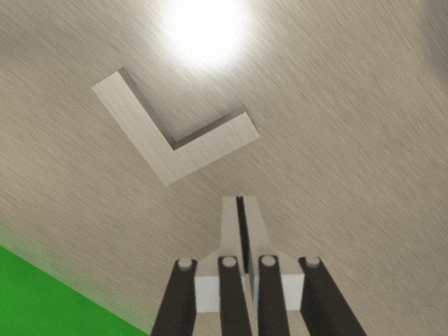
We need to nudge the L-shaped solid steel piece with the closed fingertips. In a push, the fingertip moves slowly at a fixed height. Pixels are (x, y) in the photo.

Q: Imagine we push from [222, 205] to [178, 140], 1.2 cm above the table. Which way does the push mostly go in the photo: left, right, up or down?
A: up

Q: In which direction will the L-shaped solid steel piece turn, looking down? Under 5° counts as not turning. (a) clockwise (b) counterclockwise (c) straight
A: c
